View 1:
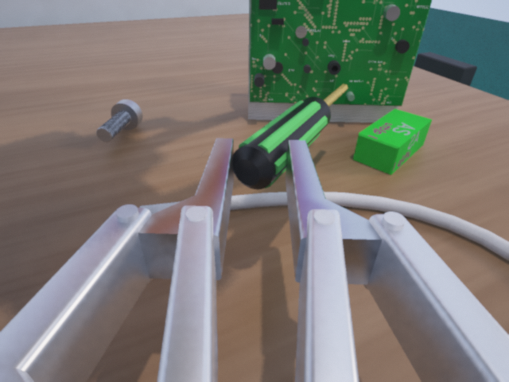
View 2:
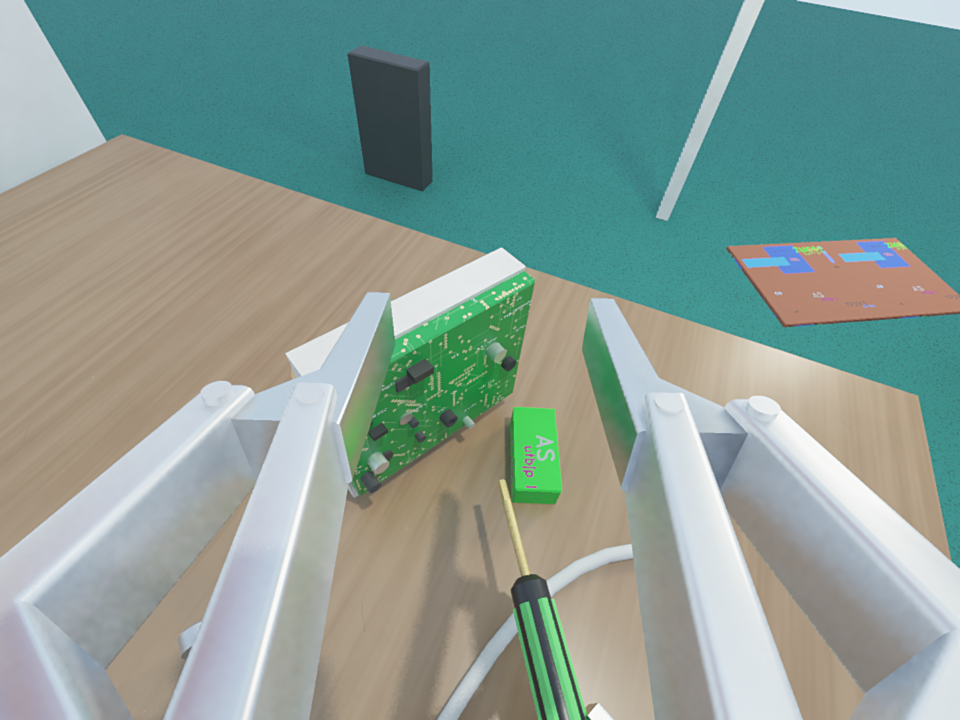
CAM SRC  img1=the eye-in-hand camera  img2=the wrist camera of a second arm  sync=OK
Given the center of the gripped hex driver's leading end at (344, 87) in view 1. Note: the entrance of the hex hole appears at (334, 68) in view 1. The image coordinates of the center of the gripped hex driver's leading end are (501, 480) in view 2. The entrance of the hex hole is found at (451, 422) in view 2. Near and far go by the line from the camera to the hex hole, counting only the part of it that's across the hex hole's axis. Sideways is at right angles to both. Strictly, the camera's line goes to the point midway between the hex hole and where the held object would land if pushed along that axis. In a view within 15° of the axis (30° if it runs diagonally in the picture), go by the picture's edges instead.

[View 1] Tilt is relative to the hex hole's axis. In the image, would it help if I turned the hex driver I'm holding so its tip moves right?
No
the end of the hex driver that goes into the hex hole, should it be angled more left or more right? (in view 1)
left
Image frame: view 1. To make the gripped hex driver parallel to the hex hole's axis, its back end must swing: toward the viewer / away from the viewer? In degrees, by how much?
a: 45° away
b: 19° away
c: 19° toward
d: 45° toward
b
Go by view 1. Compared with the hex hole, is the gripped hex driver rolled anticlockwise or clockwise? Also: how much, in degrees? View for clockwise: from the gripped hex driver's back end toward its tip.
Hard to tell from this view: probably between 27° clockwise and 13° anticlockwise. A closer look or another angle would help.
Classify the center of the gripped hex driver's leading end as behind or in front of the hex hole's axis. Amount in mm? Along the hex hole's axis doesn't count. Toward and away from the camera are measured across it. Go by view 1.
2.7 mm in front
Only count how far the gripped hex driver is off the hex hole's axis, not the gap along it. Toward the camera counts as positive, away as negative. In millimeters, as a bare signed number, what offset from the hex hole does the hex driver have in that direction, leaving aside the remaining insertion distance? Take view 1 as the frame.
2.7
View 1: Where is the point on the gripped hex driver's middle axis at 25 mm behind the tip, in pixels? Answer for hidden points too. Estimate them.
(329, 100)
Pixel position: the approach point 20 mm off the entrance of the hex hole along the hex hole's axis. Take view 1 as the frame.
(340, 79)
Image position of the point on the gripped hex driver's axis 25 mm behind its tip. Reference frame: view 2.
(515, 534)
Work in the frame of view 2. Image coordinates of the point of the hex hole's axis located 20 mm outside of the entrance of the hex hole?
(477, 450)
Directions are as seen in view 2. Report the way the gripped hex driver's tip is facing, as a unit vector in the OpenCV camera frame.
[-0.21, -0.75, 0.62]
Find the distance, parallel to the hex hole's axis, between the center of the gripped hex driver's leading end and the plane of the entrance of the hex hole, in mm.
39.6 mm
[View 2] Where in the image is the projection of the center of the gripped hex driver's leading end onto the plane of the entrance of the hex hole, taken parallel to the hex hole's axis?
(449, 422)
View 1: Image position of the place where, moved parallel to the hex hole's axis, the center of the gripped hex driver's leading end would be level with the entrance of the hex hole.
(332, 65)
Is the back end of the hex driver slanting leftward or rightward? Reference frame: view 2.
It slants leftward.
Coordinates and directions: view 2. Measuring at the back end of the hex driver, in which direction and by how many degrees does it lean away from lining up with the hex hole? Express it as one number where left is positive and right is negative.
+25°
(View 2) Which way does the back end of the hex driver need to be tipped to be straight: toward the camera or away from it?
The back end needs to be tipped away from the camera.
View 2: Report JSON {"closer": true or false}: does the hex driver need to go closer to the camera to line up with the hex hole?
{"closer": false}
